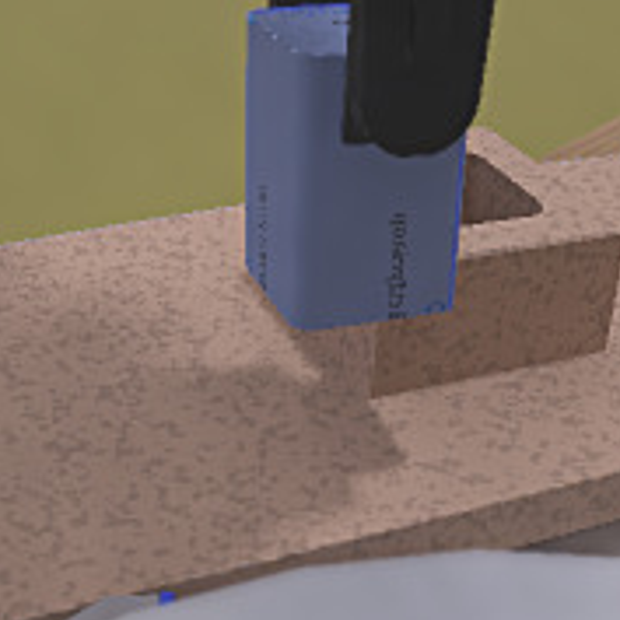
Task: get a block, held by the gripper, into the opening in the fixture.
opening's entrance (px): (441, 188)
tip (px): (347, 284)
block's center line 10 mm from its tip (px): (351, 183)
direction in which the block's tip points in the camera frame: [-0.01, 0.82, 0.57]
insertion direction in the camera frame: [-0.04, 0.79, 0.61]
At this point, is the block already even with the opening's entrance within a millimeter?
yes
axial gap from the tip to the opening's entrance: 0.7 mm
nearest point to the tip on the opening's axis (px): (442, 182)
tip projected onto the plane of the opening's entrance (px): (347, 290)
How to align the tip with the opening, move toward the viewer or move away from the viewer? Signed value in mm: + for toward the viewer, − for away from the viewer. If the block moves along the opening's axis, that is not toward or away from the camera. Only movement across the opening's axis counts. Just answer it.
-24.6
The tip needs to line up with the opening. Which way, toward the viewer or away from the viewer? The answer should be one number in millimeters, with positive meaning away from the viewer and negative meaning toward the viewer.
24.6
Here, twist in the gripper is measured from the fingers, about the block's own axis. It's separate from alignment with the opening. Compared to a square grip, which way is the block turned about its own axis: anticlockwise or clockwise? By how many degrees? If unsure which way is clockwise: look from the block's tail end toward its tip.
1° anticlockwise
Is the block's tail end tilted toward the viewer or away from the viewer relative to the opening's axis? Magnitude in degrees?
3° away
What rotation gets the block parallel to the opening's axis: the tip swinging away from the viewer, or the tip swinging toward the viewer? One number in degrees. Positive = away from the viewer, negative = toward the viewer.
3
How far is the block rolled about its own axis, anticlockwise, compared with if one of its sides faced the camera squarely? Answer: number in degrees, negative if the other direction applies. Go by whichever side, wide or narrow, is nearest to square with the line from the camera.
22
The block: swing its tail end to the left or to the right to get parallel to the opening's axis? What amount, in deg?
2° right
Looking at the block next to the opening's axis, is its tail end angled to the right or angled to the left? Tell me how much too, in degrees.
2° left
